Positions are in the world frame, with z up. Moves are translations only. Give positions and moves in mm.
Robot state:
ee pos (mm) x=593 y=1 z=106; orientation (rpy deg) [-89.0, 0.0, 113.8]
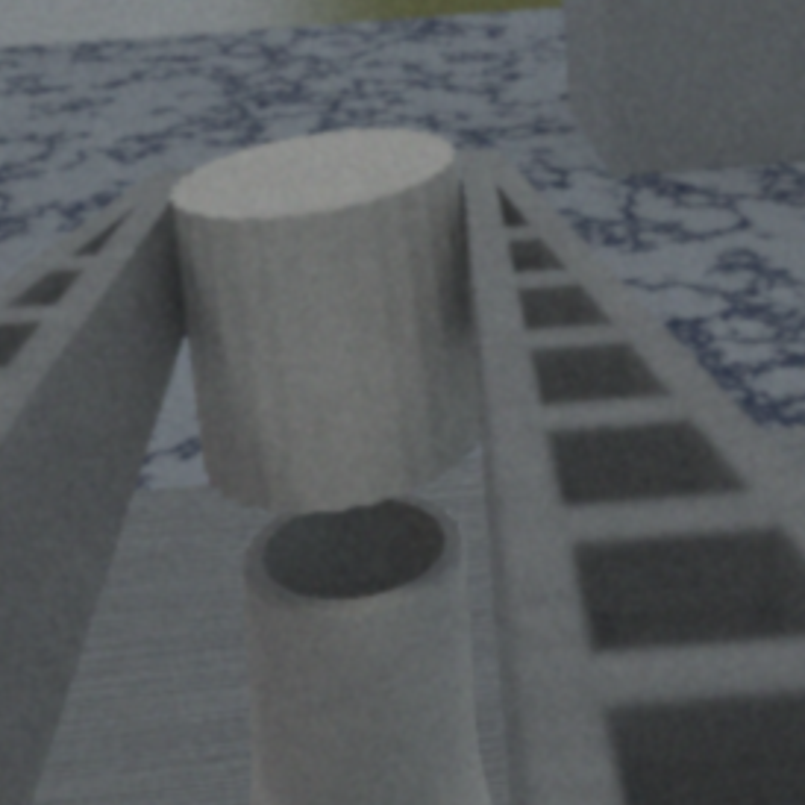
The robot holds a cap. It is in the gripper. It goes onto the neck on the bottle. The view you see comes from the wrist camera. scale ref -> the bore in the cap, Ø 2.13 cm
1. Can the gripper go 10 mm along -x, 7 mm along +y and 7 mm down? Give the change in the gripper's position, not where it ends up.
x=-10 y=7 z=-7
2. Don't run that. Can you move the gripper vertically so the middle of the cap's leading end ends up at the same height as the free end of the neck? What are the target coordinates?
x=593 y=1 z=96
